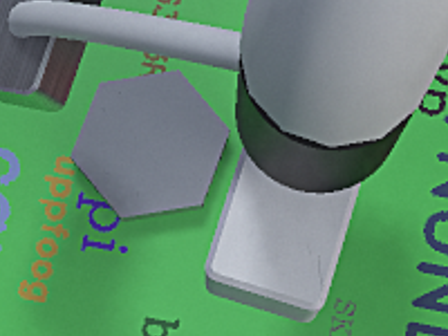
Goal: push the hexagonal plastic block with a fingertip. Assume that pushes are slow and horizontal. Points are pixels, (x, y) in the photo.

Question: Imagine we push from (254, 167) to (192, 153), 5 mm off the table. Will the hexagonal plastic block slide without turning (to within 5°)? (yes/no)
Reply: yes

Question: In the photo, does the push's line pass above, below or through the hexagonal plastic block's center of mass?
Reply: Through it

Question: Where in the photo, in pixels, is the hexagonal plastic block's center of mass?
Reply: (150, 145)
